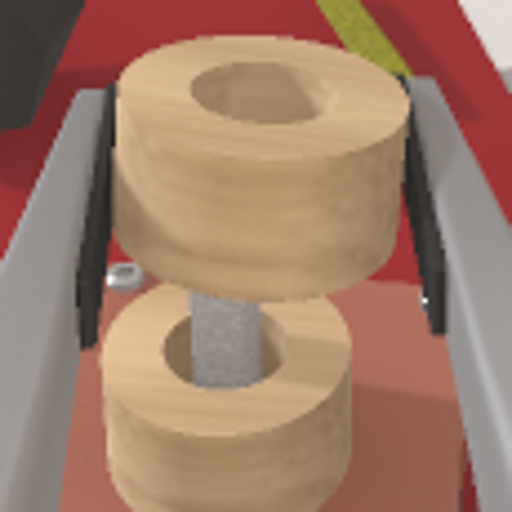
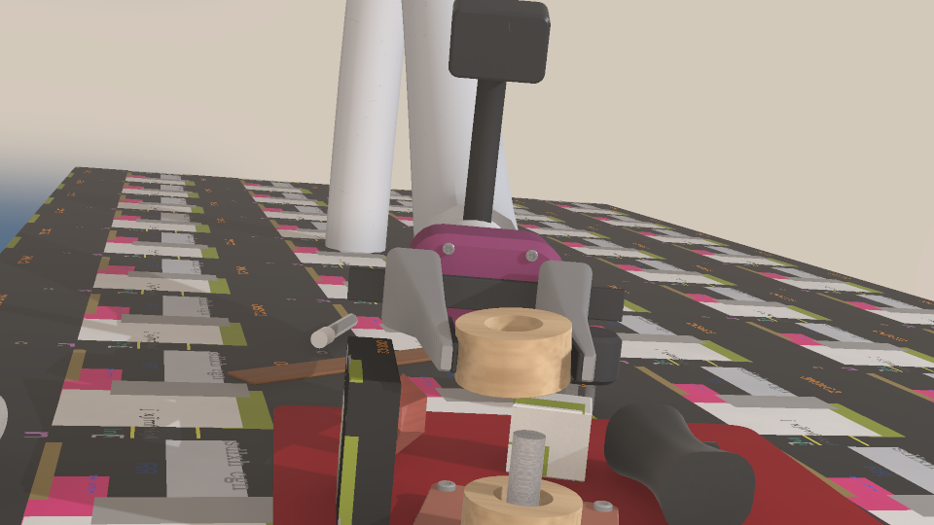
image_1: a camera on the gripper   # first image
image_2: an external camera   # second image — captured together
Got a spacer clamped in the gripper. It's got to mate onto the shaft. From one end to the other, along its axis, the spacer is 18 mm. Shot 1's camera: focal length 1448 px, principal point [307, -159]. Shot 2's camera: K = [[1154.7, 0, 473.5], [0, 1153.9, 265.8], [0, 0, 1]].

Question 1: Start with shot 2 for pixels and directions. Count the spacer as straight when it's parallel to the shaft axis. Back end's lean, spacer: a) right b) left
b
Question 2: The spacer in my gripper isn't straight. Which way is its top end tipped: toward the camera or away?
Toward the camera.
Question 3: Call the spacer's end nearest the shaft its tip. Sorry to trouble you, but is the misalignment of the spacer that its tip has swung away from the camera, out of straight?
Yes
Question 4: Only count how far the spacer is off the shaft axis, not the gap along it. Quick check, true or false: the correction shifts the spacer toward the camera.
True
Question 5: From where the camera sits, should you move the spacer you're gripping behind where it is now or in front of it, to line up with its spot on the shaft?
In front
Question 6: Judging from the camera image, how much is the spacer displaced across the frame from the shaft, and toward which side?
6.9 mm toward the left
